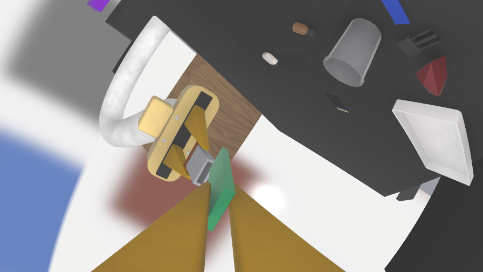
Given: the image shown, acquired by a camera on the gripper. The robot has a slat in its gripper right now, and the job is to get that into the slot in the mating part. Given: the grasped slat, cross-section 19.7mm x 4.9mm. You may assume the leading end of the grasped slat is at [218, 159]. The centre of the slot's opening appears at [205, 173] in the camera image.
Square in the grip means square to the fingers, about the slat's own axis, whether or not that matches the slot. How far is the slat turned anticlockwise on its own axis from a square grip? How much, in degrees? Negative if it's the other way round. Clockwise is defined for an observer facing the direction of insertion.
-28
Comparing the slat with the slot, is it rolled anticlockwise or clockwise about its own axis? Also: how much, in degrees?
1 deg anticlockwise
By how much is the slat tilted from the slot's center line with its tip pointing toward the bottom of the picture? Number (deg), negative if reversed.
+8
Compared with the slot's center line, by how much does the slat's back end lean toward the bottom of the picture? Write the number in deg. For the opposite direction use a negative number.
-8
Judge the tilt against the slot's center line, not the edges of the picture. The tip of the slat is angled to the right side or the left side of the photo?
It is angled to the right side.
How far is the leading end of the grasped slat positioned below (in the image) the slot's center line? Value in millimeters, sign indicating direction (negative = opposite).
-14.1
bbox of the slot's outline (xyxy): [196, 161, 213, 184]
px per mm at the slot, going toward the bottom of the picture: 1.1
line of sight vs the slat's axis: 13 deg
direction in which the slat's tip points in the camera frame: [-0.09, -0.12, 0.99]
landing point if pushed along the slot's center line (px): [216, 155]
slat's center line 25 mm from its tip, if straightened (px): [228, 171]
